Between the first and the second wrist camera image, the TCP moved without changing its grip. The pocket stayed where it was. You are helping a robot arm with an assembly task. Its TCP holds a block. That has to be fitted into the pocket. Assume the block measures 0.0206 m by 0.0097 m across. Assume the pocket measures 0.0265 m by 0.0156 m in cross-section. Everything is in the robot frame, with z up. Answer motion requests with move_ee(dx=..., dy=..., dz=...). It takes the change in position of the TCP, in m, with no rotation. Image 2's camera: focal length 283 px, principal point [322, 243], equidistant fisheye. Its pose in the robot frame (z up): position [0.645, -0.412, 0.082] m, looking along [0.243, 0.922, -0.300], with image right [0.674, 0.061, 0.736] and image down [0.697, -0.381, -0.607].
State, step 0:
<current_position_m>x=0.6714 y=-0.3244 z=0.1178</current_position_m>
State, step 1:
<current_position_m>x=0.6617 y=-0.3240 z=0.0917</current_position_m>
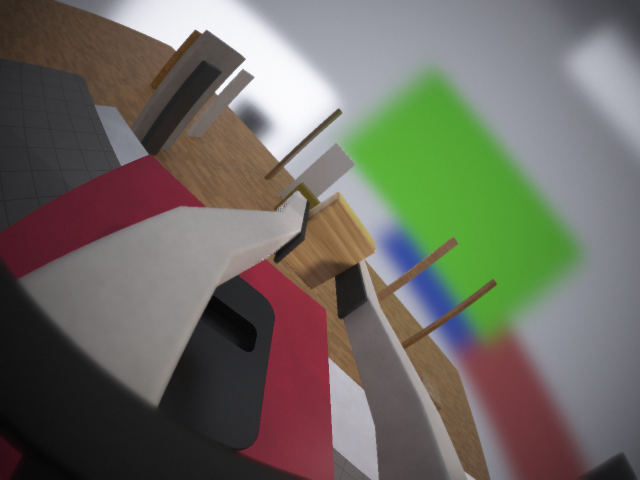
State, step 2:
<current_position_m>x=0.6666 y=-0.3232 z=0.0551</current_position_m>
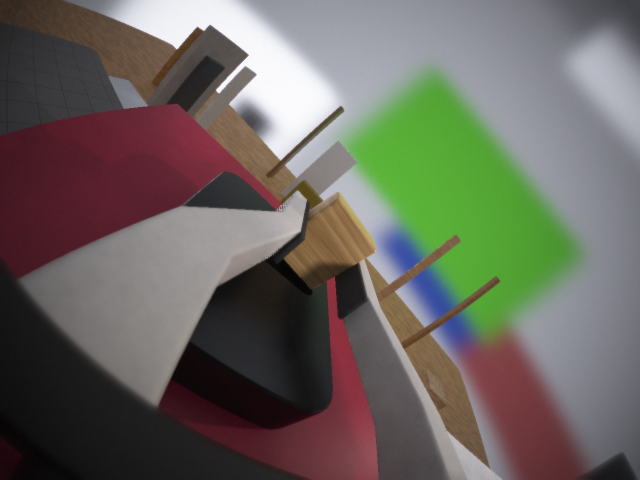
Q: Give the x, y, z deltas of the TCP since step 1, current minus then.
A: x=0.0049 y=0.0008 z=-0.0366
